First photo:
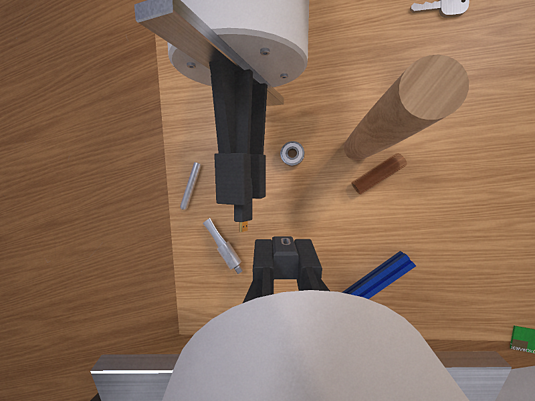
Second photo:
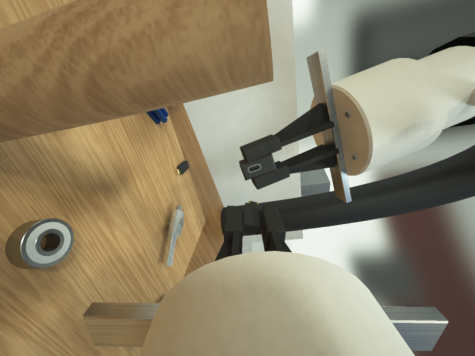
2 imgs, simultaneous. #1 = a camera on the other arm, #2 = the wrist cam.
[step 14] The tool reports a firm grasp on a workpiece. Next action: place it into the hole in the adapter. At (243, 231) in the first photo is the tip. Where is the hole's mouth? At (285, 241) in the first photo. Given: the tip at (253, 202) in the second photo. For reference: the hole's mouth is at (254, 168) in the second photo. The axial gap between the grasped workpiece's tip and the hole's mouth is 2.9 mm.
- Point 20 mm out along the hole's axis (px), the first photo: (286, 209)
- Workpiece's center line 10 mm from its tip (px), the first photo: (243, 216)
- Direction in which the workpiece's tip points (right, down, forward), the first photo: [0.00, 1.00, 0.05]
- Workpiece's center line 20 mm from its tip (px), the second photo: (252, 216)
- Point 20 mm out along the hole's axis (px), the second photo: (257, 176)
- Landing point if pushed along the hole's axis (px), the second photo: (252, 201)
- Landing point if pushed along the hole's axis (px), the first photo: (243, 235)

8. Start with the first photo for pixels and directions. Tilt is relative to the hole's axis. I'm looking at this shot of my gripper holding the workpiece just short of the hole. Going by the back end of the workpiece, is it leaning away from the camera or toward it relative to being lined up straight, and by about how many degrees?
Away from the camera, 9°

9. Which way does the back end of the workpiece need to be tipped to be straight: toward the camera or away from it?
The back end needs to be tipped toward the camera.

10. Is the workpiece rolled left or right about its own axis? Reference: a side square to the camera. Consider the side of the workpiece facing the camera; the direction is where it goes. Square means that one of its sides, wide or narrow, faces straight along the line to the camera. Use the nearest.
Left

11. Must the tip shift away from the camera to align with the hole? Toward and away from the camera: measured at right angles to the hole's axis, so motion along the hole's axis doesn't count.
No

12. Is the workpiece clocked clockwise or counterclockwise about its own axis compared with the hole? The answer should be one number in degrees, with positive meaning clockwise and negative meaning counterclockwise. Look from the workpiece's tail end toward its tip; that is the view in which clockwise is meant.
+29

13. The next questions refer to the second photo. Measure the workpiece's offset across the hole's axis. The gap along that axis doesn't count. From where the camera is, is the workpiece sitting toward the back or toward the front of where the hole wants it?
back

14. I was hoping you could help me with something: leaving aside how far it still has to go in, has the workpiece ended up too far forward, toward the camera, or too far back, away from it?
back
